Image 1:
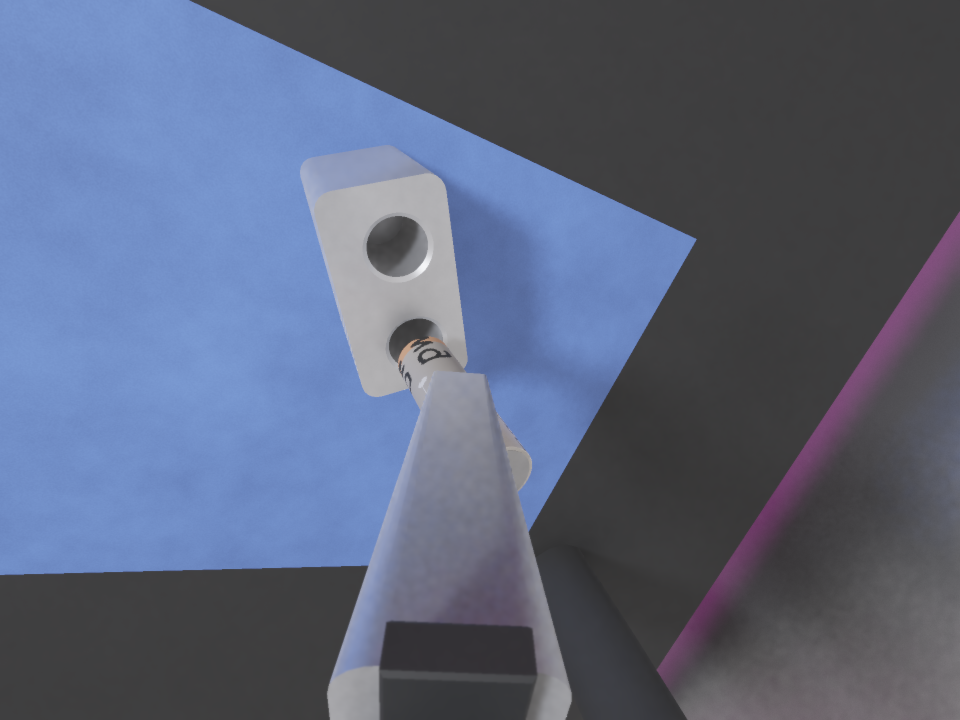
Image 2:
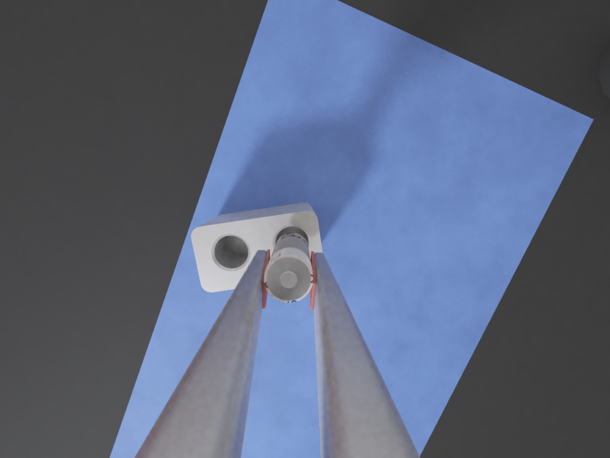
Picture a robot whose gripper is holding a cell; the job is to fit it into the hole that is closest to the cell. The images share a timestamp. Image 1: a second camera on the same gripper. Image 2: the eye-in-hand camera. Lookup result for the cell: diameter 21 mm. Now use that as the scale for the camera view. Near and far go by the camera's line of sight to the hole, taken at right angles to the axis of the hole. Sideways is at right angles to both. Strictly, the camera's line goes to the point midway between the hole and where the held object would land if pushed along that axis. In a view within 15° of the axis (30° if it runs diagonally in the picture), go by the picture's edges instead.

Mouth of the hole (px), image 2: (292, 243)
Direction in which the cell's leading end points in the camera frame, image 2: [-0.02, -0.12, 0.99]
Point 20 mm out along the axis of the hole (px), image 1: (430, 370)
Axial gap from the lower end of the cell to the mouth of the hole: 0.0120 m
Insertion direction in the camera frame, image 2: [-0.03, -0.17, 0.99]
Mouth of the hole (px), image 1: (417, 345)
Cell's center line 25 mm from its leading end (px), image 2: (291, 256)
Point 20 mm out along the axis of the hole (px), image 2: (291, 250)
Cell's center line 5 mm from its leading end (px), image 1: (427, 366)
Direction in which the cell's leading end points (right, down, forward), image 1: [-0.40, -0.47, 0.79]
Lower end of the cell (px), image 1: (423, 360)
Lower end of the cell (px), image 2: (291, 248)
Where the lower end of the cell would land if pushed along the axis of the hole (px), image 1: (415, 345)
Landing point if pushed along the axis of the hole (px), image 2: (292, 244)
